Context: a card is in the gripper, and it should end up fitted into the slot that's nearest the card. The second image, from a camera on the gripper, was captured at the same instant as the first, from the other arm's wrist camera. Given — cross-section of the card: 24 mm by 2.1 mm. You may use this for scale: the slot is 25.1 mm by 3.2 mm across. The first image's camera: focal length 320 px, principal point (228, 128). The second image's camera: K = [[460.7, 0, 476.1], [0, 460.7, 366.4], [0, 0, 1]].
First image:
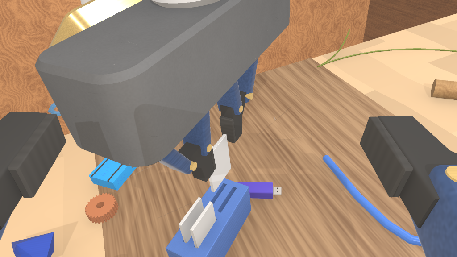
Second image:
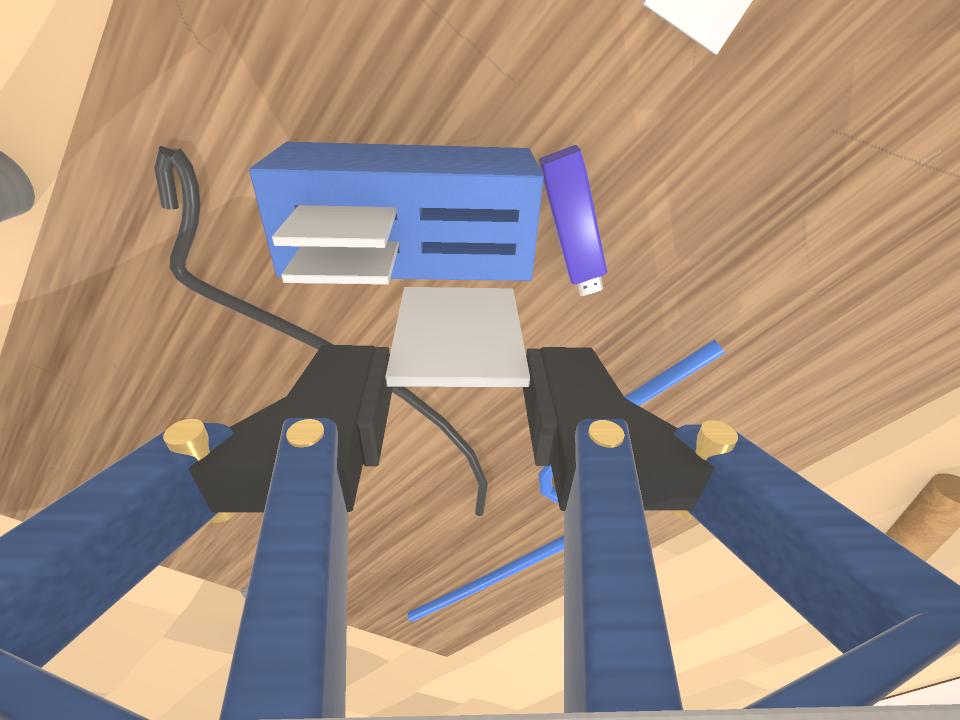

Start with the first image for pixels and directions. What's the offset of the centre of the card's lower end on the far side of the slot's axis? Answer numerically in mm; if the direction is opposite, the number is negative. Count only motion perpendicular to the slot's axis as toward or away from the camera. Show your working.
The first image: leading end at (221, 179), slot at (227, 199)
The second image: leading end at (458, 291), slot at (468, 248)
Let g be the gap along the axis, d the offset away from the first image's camera, and s the offset to the right in the first image
s ≈ -1.6 mm
In the first image it looks 13.8 mm out along the axis: 0.63 g + 0.78 d = 13.8
In the second image it looks 9.2 mm out along the axis: 0.39 g - 0.51 d + 0.77 s = 9.2
Solving: g = 24.3 mm, d = -1.9 mm
Answer: -1.9
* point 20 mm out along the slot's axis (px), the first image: (224, 181)
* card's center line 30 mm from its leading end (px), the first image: (216, 147)
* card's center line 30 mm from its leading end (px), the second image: (458, 375)
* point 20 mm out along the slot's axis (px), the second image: (469, 283)
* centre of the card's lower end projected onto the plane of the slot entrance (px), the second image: (459, 247)
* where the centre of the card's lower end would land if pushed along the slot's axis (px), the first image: (225, 201)
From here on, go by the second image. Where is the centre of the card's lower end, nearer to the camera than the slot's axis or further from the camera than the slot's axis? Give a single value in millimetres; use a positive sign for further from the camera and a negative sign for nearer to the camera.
-0.2
